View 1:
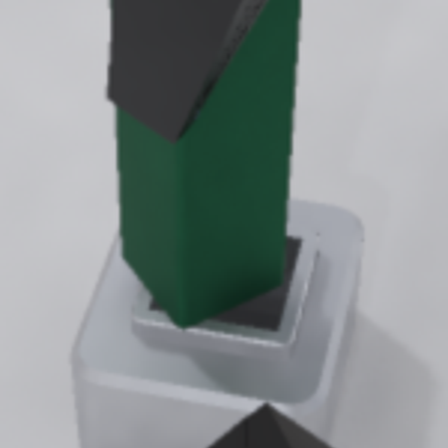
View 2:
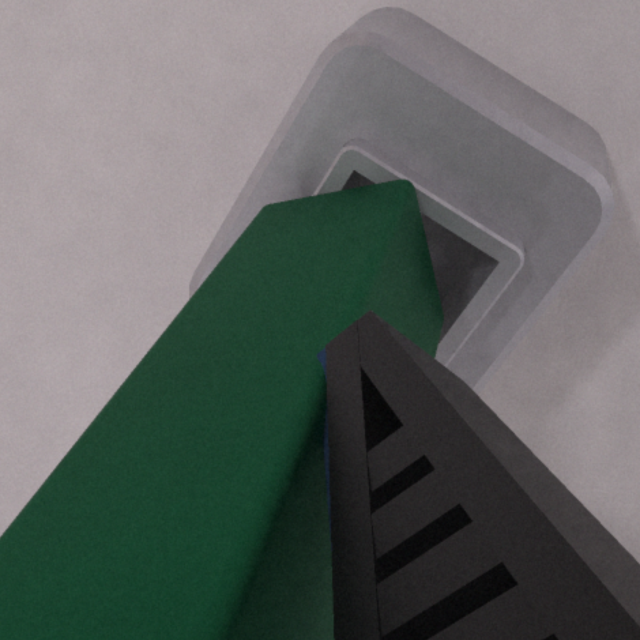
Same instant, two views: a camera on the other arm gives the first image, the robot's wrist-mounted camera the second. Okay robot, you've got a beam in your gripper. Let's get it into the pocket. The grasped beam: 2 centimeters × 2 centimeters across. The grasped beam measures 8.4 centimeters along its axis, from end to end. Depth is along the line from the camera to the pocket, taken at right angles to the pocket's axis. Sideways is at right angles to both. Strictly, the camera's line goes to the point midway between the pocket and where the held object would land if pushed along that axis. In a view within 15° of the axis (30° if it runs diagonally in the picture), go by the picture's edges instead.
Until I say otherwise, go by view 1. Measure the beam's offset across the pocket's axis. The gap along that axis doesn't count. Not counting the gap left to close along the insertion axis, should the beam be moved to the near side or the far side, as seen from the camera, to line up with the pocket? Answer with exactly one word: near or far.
near
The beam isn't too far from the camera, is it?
Yes, it is.
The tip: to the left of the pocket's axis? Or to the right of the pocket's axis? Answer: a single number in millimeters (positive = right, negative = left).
-4
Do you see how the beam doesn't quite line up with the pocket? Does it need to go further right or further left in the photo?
It needs to go further right.
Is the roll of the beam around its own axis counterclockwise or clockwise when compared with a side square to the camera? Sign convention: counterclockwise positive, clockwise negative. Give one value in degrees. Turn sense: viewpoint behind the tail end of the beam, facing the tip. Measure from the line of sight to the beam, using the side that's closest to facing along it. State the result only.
32
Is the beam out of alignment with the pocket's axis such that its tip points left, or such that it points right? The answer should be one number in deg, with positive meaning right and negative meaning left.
-1
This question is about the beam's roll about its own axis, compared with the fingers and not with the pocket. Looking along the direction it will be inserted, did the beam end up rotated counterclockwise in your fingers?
No
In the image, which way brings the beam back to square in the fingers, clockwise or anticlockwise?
anticlockwise
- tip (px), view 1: (201, 267)
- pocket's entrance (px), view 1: (227, 273)
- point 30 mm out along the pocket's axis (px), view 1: (229, 134)
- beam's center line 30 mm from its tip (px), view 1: (203, 129)
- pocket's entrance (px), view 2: (381, 281)
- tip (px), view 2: (351, 266)
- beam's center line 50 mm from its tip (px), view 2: (248, 482)
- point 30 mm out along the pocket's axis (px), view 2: (335, 389)
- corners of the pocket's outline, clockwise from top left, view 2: (353, 169), (499, 262), (407, 385), (271, 299)
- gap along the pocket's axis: 1 mm
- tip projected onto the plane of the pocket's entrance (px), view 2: (352, 265)
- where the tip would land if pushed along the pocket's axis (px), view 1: (201, 269)
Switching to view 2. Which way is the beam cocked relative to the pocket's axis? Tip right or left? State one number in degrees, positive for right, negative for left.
-1
